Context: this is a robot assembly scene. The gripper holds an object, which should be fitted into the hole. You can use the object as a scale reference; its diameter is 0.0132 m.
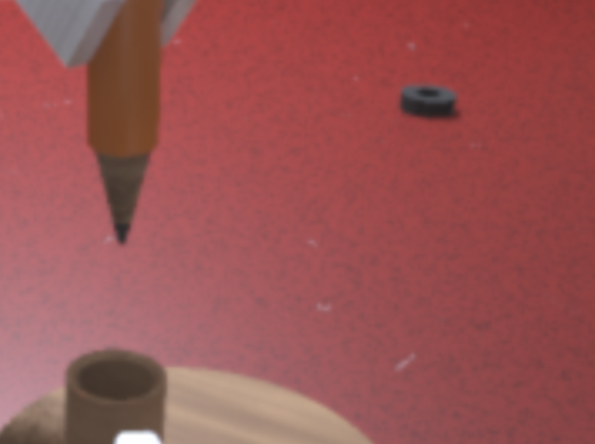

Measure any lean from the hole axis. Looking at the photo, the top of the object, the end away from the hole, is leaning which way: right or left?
left
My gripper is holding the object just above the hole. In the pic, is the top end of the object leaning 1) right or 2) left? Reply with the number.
2
